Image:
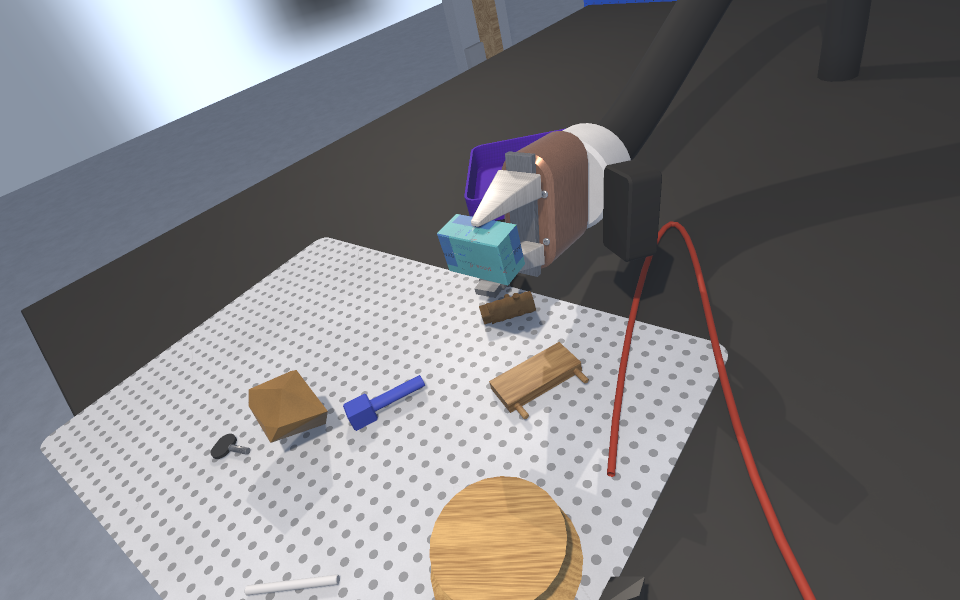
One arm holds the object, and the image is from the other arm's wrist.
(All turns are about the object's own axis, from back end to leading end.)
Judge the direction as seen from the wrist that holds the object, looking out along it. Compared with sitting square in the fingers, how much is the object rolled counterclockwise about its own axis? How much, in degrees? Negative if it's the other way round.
0
